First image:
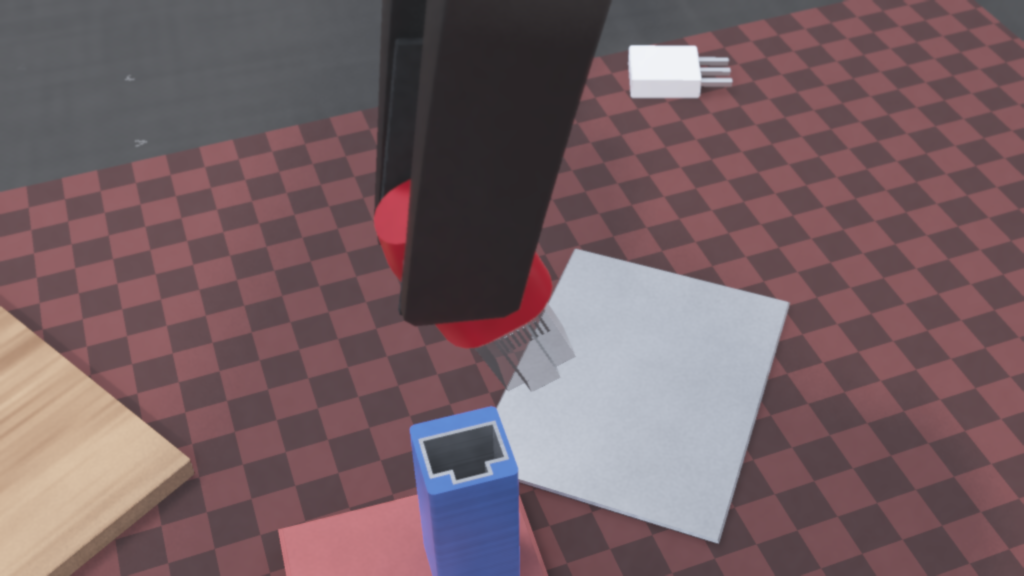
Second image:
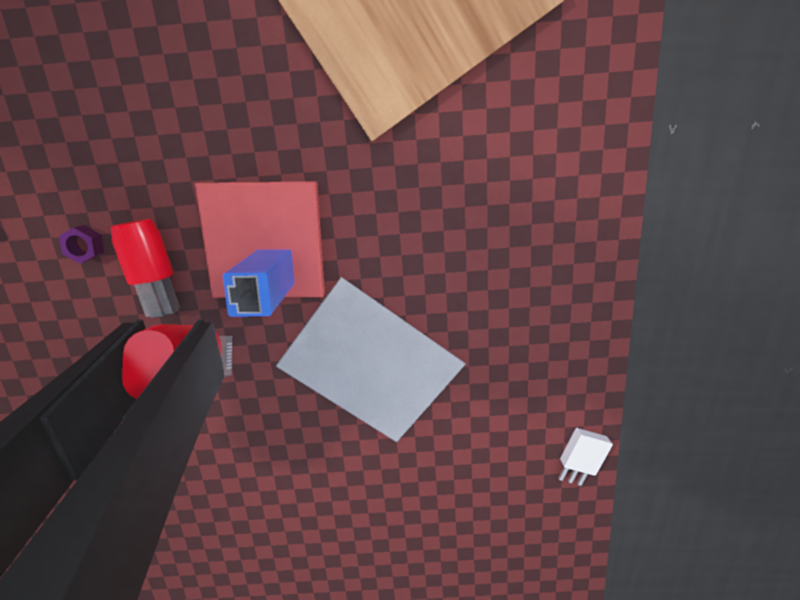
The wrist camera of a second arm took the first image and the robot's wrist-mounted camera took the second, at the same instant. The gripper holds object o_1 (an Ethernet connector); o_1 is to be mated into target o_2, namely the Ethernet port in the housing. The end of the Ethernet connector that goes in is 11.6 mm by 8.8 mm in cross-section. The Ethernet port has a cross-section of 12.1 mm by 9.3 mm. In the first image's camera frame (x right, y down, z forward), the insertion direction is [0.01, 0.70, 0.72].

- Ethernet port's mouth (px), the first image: (463, 449)
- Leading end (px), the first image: (536, 358)
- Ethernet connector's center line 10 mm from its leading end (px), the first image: (510, 323)
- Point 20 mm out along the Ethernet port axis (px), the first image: (457, 370)
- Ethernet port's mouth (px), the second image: (247, 294)
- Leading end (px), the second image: (220, 355)
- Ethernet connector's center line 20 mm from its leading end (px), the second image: (189, 359)
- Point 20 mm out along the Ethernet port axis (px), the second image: (224, 316)
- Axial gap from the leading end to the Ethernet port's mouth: 21 mm
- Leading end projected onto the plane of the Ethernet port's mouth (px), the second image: (244, 327)
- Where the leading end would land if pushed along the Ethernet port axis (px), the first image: (536, 443)
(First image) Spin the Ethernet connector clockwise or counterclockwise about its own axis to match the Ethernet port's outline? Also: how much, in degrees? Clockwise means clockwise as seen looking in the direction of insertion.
1° counterclockwise
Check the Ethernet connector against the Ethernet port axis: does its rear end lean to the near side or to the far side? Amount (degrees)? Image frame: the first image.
6° to the near side
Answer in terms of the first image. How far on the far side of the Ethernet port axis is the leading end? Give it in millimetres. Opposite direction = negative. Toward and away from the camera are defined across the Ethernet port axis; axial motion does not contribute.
1
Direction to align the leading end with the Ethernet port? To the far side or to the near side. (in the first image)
Near side
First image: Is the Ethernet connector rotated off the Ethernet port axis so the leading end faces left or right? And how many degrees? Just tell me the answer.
22° right
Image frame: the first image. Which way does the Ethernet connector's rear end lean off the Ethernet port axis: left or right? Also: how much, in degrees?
22° left
